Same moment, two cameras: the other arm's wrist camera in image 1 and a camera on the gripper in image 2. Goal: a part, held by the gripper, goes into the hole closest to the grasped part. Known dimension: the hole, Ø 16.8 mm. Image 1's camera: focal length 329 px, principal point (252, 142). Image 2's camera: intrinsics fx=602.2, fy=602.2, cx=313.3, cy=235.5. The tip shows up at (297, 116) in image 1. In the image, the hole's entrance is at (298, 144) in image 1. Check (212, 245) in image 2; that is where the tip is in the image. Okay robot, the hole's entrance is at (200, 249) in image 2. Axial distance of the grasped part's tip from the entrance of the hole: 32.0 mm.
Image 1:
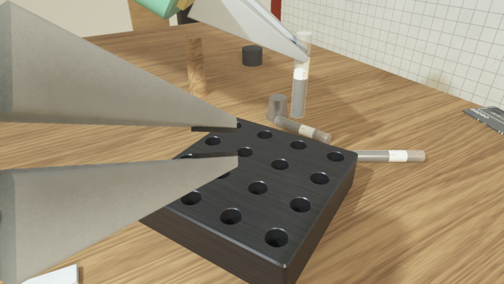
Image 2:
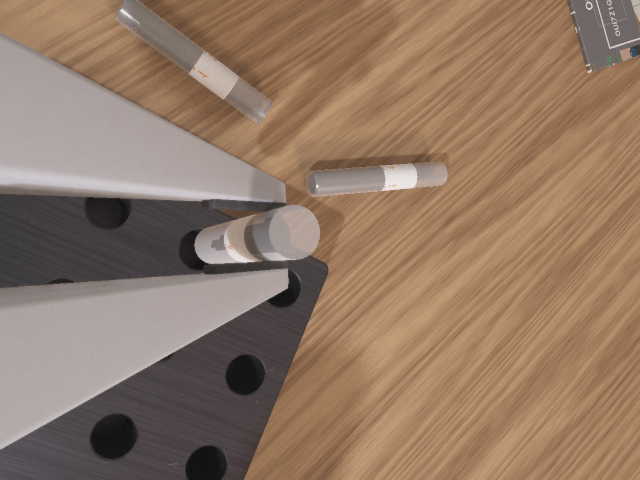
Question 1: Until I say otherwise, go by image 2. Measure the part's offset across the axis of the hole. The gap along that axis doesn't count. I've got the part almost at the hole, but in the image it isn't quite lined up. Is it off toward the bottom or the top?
top
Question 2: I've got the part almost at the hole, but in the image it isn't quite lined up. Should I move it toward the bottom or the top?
bottom
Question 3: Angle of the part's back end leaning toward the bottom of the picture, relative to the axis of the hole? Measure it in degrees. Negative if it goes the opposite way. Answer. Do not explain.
-1
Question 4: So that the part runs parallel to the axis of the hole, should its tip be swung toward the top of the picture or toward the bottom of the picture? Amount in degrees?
Up, 1 degree
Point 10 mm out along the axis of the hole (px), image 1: (298, 136)
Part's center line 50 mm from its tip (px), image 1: (301, 65)
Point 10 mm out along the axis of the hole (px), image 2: (206, 249)
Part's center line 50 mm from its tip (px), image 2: (257, 238)
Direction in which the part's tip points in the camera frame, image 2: [-0.41, 0.05, 0.91]
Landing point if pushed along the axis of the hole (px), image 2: (193, 247)
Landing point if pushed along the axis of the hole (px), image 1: (295, 144)
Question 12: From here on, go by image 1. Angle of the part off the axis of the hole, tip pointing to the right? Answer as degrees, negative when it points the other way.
-1
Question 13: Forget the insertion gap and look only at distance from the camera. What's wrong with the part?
Too far from the camera.
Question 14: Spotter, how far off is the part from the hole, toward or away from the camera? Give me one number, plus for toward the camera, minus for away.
-0.8 mm
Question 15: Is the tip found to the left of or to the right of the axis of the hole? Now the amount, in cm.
Left, 0.31 cm
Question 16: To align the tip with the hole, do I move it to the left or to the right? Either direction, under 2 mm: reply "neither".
Right
